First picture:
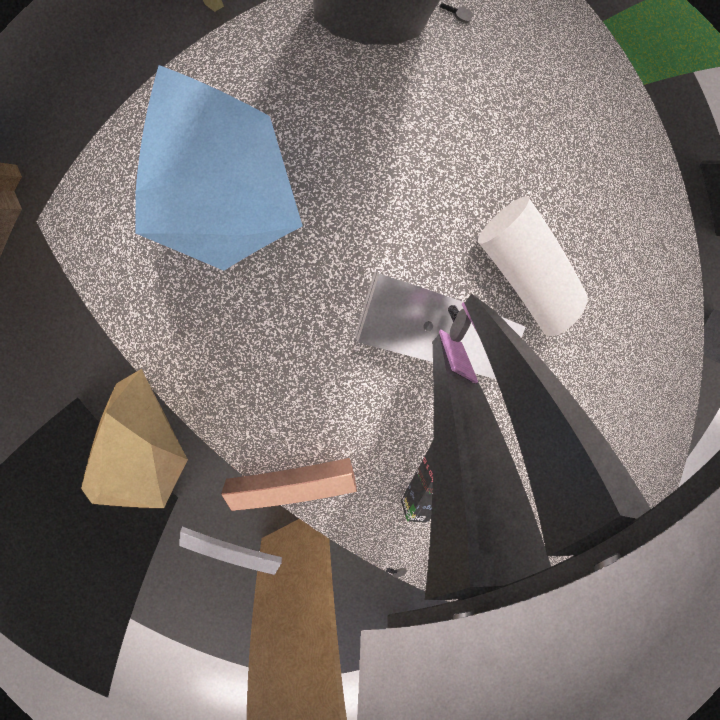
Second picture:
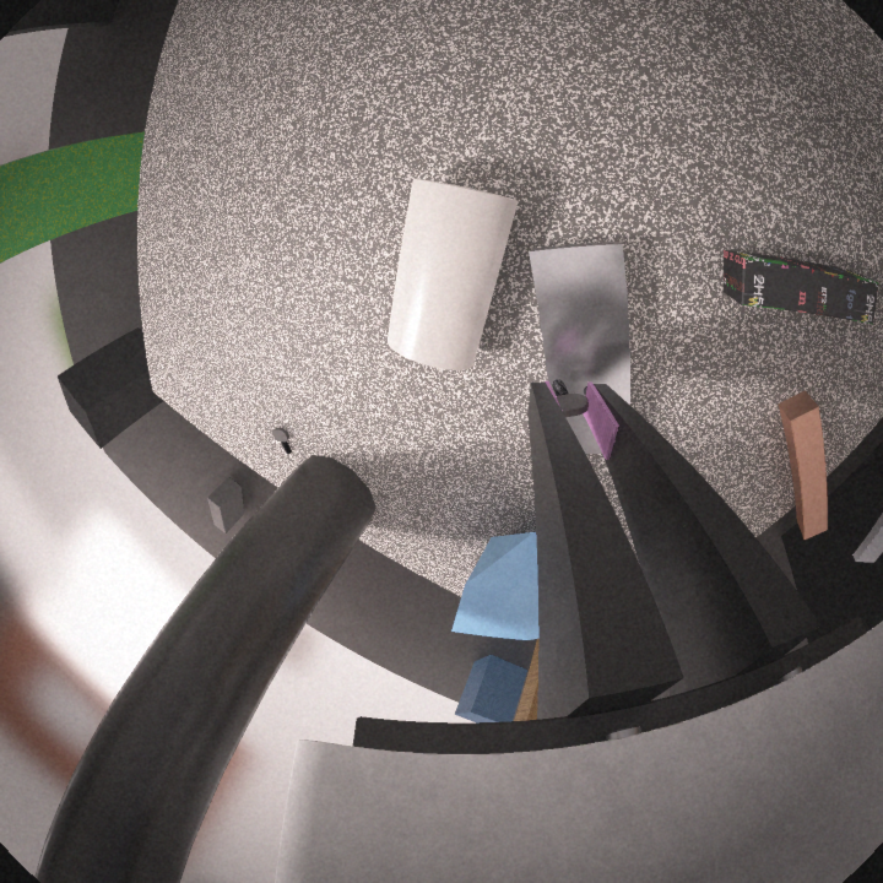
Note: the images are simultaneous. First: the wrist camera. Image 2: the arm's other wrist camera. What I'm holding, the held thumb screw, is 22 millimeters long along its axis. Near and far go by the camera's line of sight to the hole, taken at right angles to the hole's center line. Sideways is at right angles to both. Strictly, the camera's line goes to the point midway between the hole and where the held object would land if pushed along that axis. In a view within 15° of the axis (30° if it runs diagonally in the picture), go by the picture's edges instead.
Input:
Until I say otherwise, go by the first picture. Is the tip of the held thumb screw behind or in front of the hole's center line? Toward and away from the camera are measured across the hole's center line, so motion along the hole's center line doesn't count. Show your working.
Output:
The first picture: tip at (452, 309), hole at (428, 326)
The second picture: tip at (557, 384), hole at (589, 391)
Let g be the gap along the axis, d the offset away from the first picture's camera, and s the offset downward in the first picture
s ≈ -13.6 mm
In the first picture it looks 4.8 mm out along the axis: 0.41 g + 0.91 d + 0.1 s = 4.8
In the second picture it looks -2.2 mm out along the axis: 0.45 g - 0.89 d + 0.11 s = -2.2
Solving: g = 6.3 mm, d = 4.0 mm
Answer: Behind
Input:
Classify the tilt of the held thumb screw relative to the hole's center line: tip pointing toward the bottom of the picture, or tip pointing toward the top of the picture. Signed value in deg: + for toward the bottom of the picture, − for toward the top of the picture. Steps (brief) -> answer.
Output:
Tip at (452, 309)
20 mm back along its center line: (462, 329)
If it were straight, that would be at (471, 317)
The difference has a component of 14.5 px toward the bottom of the picture
At about 2.29 px/mm, that's 14.5 / 2.29 = 6.3 mm
Its rear end leans asin(6.3 / 20) = 18° that way, so its tip points toward the top of the picture
Answer: -18
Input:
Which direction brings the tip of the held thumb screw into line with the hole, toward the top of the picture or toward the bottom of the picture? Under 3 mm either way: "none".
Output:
Down
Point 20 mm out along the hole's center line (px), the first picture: (443, 337)
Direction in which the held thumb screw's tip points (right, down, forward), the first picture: [0.04, -0.59, 0.81]
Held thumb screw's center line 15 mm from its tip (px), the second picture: (566, 403)
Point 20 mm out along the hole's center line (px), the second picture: (588, 415)
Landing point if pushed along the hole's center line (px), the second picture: (559, 377)
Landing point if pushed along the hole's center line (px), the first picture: (447, 306)
